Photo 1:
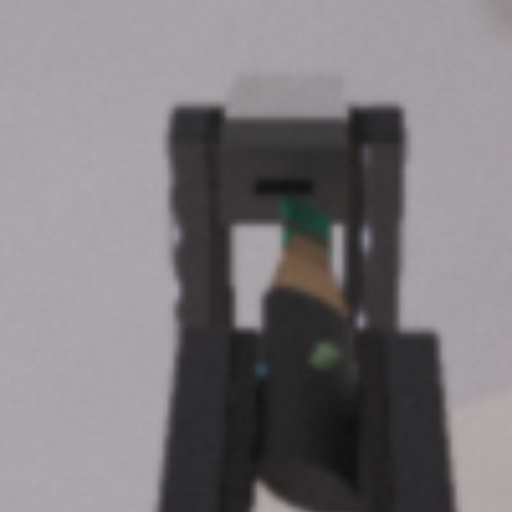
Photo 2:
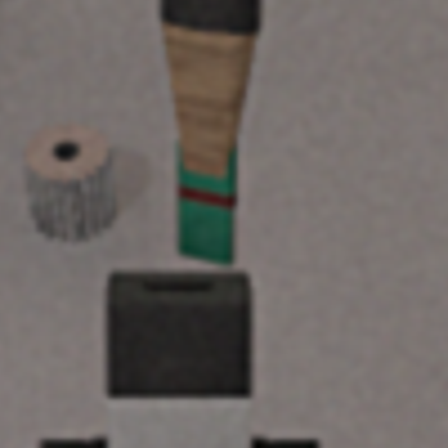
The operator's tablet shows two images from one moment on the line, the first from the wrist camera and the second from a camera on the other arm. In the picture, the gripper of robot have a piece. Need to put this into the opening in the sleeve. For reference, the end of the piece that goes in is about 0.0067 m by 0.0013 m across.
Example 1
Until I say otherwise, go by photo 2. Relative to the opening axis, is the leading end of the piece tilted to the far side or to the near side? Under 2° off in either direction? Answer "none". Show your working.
If it were straight, the piece would be seen about 72° from end-on
It's seen about 66° from end-on
Its rear end leans 72 - 66 = 6° to the near side, so its leading end points to the far side
Final answer: far side
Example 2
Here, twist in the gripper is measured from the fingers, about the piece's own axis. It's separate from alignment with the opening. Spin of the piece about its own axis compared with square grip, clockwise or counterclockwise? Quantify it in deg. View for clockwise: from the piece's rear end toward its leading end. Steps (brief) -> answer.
Across its leading end, its midline runs from (179, 253) to (233, 266)
Square in the fingers, that would run from (175, 259) to (236, 260)
So it's rolled about 31° clockwise
Final answer: clockwise, 31°
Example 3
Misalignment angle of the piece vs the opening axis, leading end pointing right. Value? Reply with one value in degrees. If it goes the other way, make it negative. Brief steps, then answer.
Leading end at (206, 259)
20 mm back along its center line: (208, 78)
If it were straight, that would be at (207, 73)
The difference has a component of 0.9 px right
At about 9.8 px/mm, that's 0.9 / 9.8 = 0.1 mm
Its rear end leans asin(0.1 / 20) = 0° that way
Final answer: 0
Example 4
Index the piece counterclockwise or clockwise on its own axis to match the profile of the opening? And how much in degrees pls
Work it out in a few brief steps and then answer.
Across its leading end, its midline runs from (179, 253) to (233, 266)
Matched to the opening, that would run from (175, 259) to (236, 260)
So it's rolled about 31° clockwise
Final answer: counterclockwise, 31°
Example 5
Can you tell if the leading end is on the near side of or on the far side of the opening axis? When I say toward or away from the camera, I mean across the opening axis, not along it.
near side
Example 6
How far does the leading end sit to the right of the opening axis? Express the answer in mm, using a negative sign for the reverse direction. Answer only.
2.9
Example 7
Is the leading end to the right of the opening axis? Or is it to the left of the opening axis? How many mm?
right, 2.9 mm
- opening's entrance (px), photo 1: (284, 187)
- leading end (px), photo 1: (307, 210)
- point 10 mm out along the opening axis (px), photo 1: (283, 217)
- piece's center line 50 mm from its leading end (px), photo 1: (307, 445)
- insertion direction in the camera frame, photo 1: [0.00, -0.39, 0.92]
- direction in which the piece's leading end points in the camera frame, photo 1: [0.00, -0.48, 0.88]
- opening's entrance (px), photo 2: (179, 286)
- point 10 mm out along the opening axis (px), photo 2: (179, 197)
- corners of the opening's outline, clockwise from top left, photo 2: (144, 282), (213, 282), (213, 289), (144, 289)
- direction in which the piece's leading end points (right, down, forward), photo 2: [0.00, 0.87, 0.49]
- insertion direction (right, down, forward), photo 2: [0.00, 0.91, 0.40]
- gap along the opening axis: 3.6 mm
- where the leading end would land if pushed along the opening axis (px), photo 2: (205, 291)
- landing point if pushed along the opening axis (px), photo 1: (307, 199)
